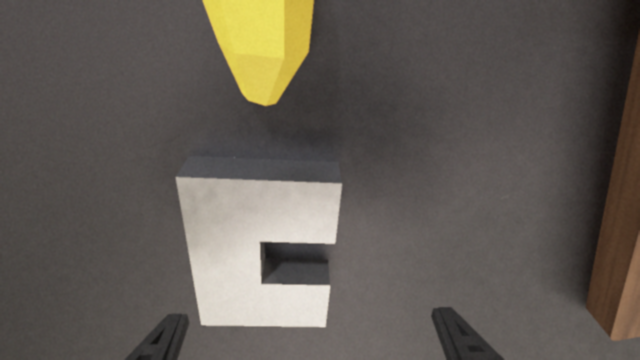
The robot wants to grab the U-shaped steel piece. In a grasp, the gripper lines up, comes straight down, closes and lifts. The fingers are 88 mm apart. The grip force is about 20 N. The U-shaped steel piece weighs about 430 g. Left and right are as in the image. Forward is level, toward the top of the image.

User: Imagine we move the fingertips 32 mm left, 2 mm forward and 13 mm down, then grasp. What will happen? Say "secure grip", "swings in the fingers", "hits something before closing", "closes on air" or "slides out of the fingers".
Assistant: closes on air
